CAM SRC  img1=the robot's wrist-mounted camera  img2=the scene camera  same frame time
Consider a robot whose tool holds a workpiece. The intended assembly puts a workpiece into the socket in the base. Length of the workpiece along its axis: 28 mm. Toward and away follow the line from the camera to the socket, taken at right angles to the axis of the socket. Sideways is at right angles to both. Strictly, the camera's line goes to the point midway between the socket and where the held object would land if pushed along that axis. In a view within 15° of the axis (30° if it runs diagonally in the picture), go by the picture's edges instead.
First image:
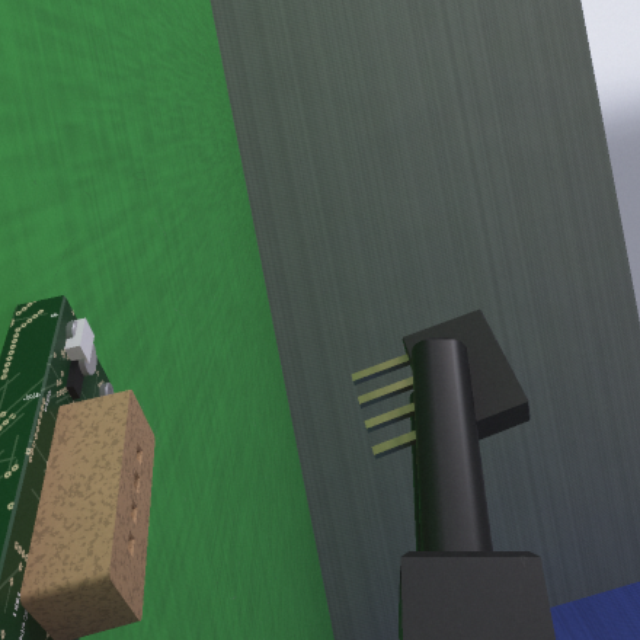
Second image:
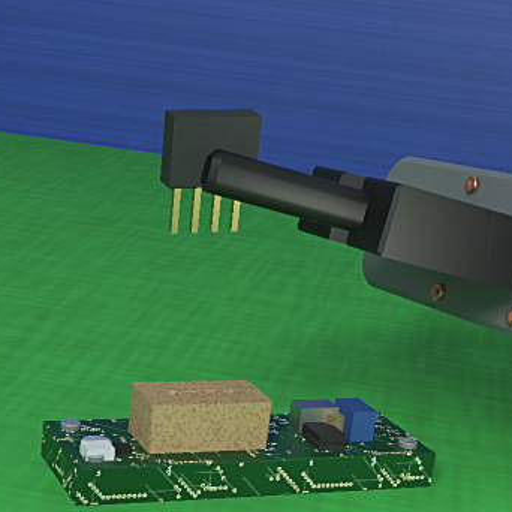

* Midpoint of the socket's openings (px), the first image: (135, 496)
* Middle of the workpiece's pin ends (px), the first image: (362, 414)
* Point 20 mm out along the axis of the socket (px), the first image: (252, 466)
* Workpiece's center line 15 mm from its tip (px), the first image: (439, 386)
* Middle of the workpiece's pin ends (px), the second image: (203, 231)
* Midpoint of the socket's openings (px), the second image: (202, 392)
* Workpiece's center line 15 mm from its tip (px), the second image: (208, 169)
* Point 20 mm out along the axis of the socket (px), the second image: (211, 314)
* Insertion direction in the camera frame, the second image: [-0.10, 0.93, 0.35]
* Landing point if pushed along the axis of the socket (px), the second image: (185, 392)
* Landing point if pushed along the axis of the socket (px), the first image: (138, 470)

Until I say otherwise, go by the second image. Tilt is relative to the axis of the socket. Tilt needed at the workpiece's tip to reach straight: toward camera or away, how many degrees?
Toward, 7°

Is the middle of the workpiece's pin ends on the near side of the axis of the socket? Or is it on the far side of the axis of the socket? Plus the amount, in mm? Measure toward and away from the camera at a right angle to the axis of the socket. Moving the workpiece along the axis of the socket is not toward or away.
1.8 mm to the near side

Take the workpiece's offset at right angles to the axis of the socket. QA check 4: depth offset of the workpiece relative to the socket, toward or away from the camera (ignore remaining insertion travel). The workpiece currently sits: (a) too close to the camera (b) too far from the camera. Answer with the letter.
a

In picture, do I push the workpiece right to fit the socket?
Yes

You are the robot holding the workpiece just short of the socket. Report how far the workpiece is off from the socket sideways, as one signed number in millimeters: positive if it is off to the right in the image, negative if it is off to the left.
-4.3 mm

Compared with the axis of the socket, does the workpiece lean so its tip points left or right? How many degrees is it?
1° right

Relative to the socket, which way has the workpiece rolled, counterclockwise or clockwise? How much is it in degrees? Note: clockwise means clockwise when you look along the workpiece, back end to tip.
0°
